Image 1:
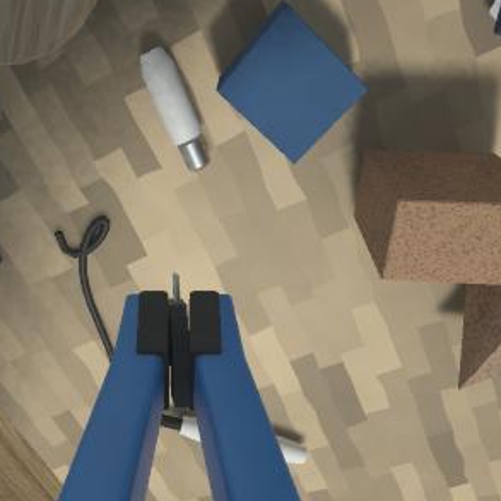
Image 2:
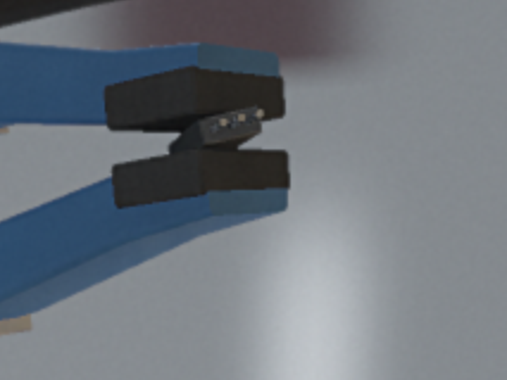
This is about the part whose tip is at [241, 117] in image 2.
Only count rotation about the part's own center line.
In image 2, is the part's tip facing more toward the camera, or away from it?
toward
